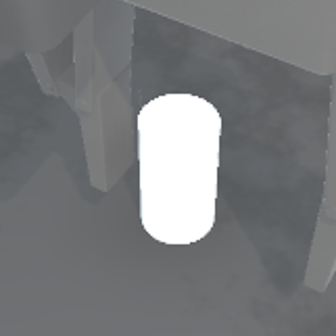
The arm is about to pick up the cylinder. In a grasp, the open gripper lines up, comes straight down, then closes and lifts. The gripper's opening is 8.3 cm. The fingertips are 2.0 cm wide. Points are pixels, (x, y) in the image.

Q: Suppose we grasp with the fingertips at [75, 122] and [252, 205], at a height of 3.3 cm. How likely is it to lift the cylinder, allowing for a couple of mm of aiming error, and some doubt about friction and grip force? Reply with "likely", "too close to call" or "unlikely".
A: likely
